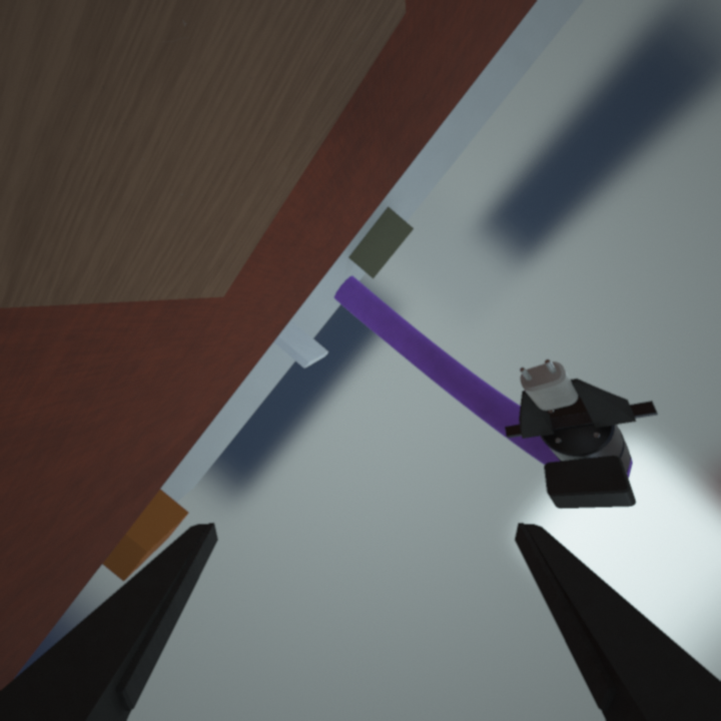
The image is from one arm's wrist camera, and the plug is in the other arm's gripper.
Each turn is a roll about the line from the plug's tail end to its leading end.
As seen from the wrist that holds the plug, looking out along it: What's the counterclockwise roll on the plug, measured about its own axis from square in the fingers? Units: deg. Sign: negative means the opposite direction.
-3
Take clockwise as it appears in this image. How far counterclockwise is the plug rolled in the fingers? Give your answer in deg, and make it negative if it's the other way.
3
